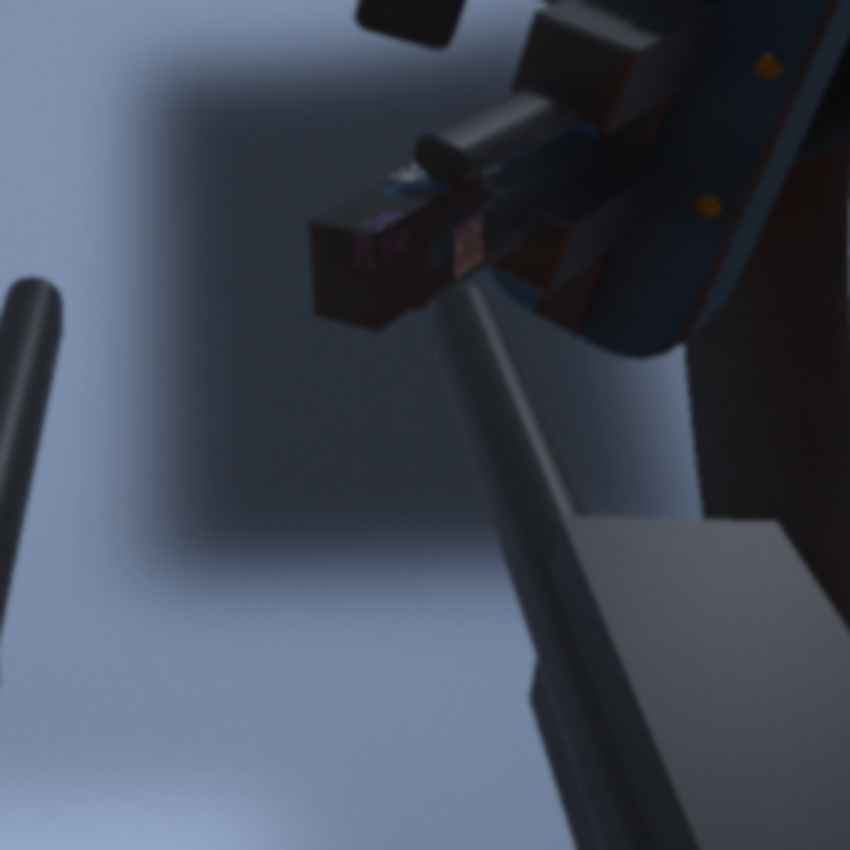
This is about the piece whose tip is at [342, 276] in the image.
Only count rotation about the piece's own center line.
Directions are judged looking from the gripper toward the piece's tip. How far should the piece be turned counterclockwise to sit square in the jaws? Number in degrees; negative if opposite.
18
